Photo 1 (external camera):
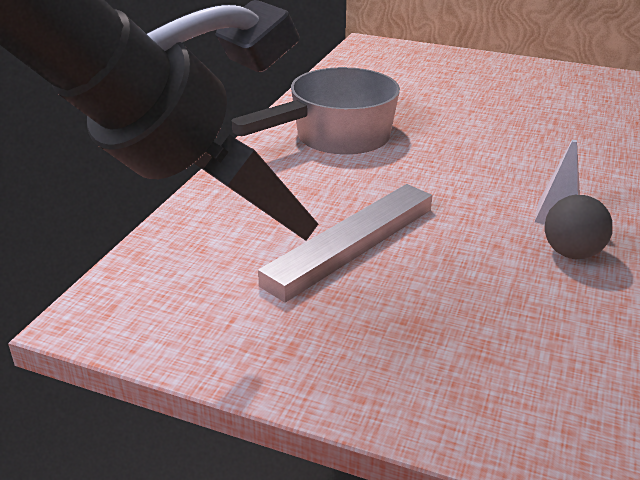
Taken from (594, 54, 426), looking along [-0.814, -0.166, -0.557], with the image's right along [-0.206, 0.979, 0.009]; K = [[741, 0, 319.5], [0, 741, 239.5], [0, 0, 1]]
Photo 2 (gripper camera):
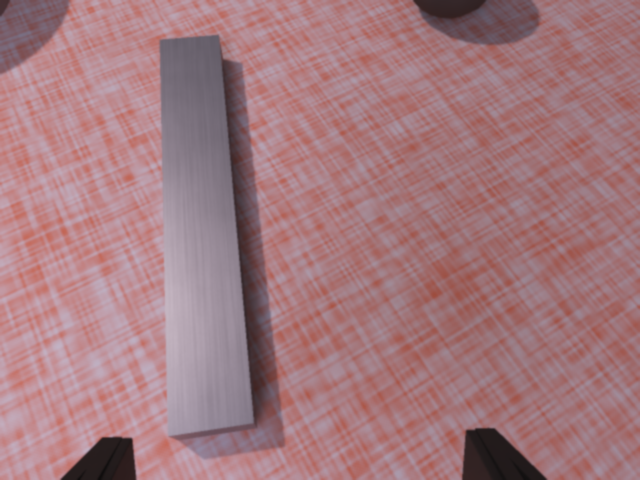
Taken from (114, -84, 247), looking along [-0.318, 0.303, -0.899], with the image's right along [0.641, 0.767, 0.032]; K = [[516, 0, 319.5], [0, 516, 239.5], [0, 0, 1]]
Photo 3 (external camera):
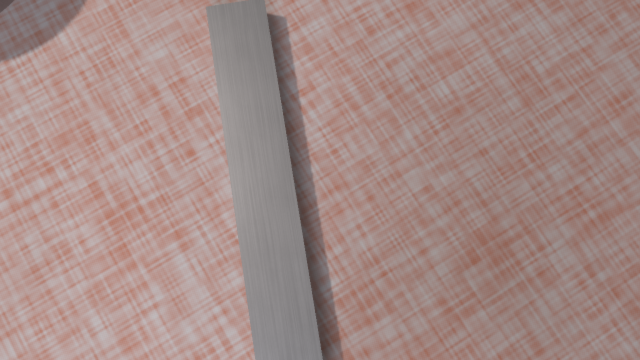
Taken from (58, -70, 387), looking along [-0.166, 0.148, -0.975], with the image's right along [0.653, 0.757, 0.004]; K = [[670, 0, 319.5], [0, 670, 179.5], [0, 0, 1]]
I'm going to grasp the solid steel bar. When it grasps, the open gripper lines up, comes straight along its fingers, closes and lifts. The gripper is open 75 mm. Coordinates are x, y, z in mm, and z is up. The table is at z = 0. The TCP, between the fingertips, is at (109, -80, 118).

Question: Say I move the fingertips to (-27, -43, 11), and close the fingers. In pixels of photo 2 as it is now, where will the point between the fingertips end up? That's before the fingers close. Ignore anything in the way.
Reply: (192, 205)

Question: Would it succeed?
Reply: Yes.

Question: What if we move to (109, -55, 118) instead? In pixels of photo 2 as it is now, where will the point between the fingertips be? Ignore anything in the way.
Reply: (380, 392)

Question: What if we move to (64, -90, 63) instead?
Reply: (198, 382)

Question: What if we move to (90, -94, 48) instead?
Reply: (237, 454)

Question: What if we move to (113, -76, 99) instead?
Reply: (321, 468)
